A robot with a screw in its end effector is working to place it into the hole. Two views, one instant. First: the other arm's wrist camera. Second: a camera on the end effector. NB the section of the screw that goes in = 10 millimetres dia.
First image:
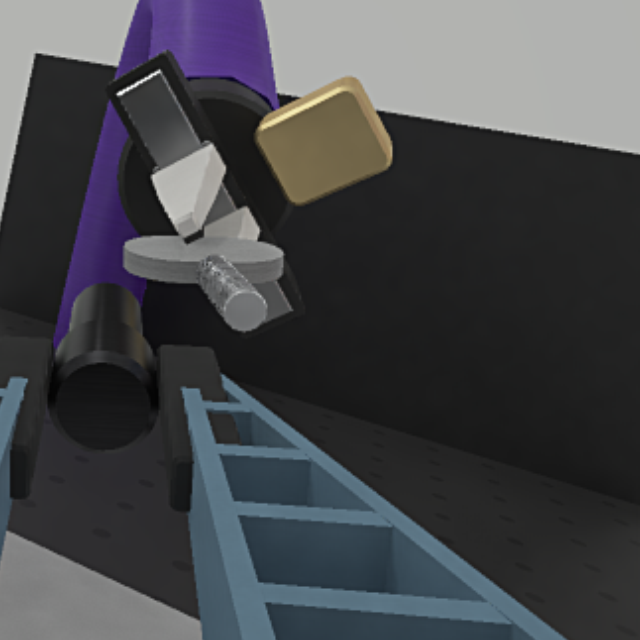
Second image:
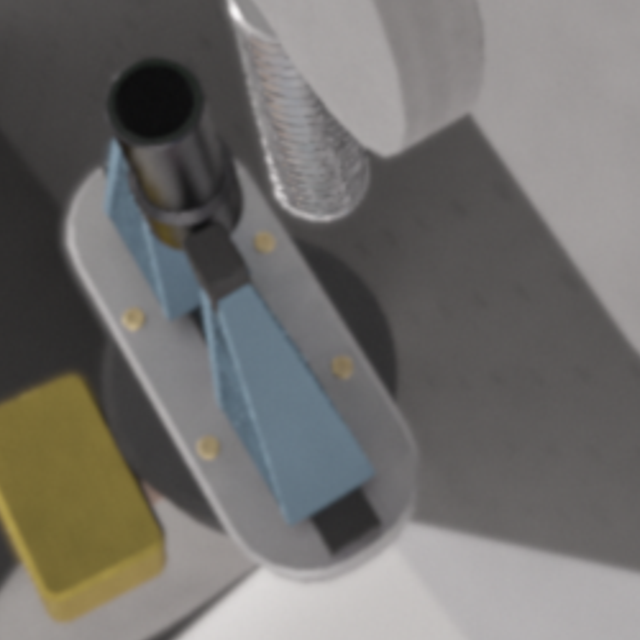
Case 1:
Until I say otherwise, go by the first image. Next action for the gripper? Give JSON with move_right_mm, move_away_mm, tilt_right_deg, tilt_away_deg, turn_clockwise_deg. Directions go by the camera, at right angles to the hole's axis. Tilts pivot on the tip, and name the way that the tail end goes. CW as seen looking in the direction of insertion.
{"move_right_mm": -27.6, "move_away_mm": -15.6, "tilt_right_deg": 6, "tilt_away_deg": 1, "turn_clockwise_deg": 0}

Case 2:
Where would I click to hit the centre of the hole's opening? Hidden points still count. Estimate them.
[106, 315]

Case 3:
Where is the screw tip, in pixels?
[245, 311]

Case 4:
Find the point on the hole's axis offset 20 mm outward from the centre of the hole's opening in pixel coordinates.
[107, 284]

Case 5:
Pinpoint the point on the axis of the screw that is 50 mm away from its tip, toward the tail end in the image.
[200, 256]

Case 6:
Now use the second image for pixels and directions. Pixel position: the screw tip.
[321, 178]

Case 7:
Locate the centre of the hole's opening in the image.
[154, 101]

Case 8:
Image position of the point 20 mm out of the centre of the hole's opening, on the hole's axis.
[126, 29]

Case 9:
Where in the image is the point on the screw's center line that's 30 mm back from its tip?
[293, 10]

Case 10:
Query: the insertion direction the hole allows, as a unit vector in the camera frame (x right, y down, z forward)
[0.04, 0.30, 0.95]

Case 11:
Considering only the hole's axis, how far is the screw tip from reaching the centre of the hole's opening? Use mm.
30 mm

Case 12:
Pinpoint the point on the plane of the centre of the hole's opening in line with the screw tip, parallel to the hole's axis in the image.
[330, 265]

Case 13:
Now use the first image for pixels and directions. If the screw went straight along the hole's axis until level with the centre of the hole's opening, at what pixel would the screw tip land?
[269, 362]
